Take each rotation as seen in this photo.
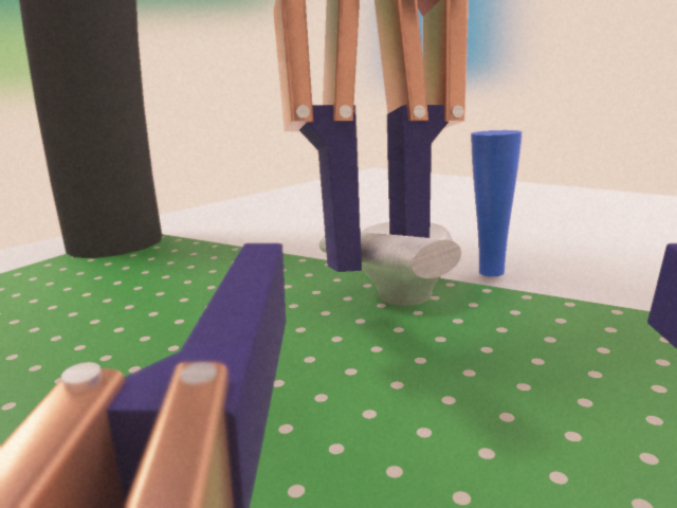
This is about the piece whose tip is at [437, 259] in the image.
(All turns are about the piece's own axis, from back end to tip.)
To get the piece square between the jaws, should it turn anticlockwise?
No

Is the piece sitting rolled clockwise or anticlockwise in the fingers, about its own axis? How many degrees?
15.9 degrees anticlockwise
